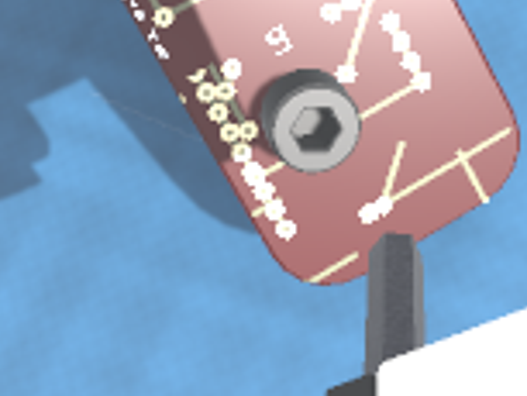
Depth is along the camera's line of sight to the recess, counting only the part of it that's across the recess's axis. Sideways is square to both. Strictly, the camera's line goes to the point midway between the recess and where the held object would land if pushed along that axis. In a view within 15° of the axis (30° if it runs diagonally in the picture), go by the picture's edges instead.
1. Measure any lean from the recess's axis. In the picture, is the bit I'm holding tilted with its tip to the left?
No
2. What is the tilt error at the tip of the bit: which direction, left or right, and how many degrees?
Right, 14.4°
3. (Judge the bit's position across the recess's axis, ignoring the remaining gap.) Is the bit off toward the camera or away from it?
toward
